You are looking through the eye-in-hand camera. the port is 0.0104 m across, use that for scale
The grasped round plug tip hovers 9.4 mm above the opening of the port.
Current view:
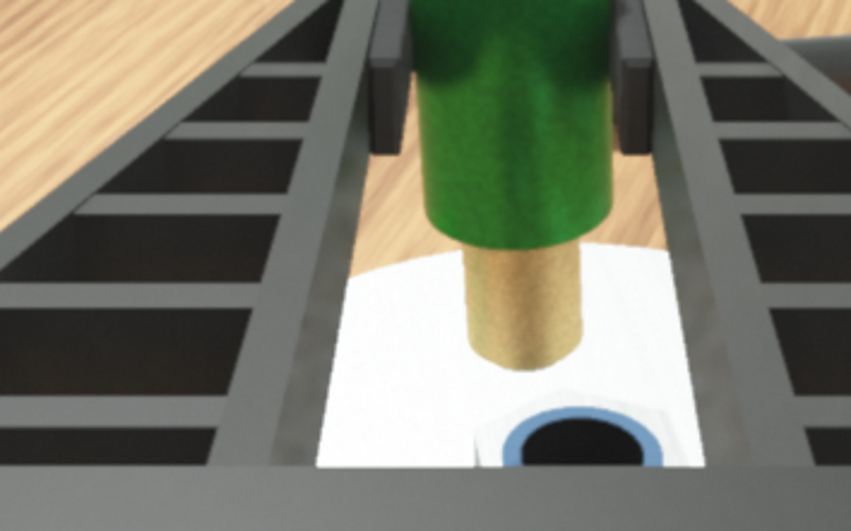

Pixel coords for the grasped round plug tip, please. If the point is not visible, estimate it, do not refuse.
[526, 348]

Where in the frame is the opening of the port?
[582, 454]

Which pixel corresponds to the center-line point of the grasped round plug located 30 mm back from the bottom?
[510, 17]

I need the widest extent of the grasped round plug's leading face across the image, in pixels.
82 px

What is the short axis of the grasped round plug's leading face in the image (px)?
47 px

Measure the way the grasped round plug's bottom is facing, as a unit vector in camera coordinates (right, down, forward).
[0.04, 0.93, 0.37]

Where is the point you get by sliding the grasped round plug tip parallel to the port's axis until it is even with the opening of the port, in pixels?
[525, 443]

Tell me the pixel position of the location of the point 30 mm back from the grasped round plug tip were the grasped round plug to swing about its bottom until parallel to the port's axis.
[529, 16]

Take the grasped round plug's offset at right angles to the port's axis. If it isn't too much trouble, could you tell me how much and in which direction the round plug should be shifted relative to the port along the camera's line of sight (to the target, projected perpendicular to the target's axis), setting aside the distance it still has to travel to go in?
1 mm toward the camera

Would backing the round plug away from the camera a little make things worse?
Yes

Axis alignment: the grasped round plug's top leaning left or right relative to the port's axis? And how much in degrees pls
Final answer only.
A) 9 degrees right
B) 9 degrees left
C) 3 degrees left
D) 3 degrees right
C

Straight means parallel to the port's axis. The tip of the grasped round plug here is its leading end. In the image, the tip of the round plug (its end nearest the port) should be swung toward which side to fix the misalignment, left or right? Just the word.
left

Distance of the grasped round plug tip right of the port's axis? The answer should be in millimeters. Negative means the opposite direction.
-5
